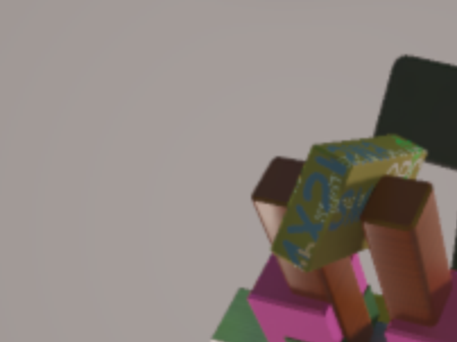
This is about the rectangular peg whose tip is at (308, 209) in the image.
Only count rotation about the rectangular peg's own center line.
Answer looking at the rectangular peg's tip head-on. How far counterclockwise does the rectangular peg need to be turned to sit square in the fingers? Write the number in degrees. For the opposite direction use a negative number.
17

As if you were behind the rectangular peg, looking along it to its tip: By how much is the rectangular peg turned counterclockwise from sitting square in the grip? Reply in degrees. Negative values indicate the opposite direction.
17
